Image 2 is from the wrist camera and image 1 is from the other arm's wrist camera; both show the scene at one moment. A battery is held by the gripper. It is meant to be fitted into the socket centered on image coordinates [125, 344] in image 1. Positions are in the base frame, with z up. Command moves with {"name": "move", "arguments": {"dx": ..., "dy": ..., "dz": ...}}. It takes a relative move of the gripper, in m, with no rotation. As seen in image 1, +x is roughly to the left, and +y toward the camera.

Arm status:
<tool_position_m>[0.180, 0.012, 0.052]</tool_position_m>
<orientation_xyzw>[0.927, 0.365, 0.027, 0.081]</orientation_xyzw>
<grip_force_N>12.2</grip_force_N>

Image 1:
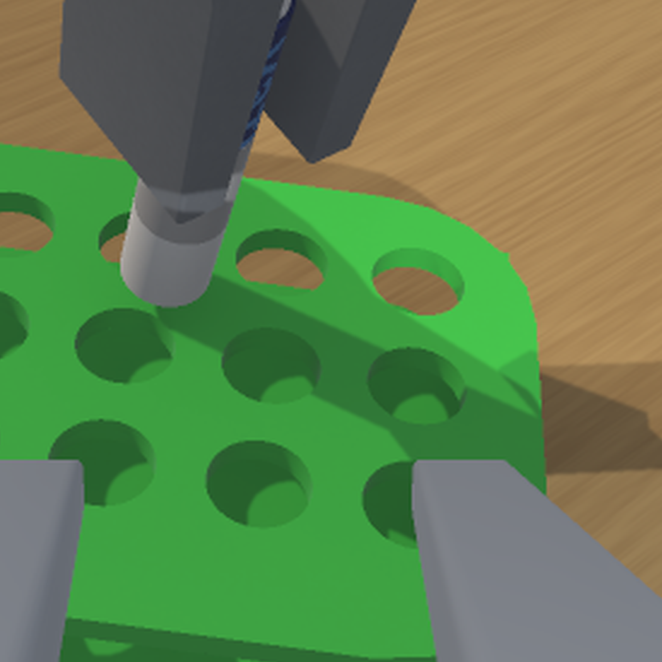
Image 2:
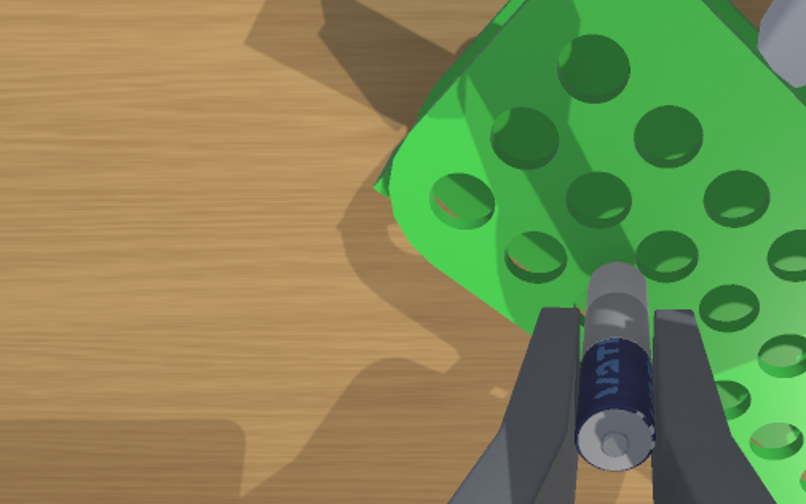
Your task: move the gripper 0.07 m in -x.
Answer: {"name": "move", "arguments": {"dx": -0.070, "dy": 0.000, "dz": 0.000}}
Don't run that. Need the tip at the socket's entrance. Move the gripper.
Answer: {"name": "move", "arguments": {"dx": 0.003, "dy": 0.009, "dz": -0.003}}
